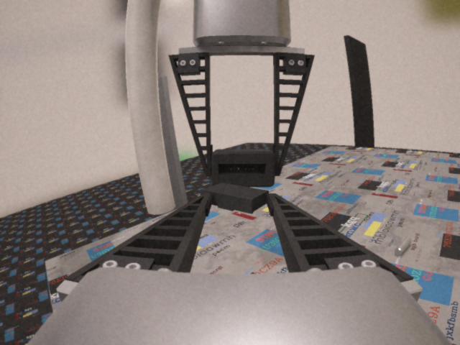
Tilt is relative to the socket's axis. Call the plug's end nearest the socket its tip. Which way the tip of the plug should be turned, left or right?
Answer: It should be turned to the left.
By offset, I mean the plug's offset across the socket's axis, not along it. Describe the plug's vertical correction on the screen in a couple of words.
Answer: Move it up
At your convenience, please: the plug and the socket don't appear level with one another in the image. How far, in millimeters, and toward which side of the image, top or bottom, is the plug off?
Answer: Toward the bottom, 11.1 mm
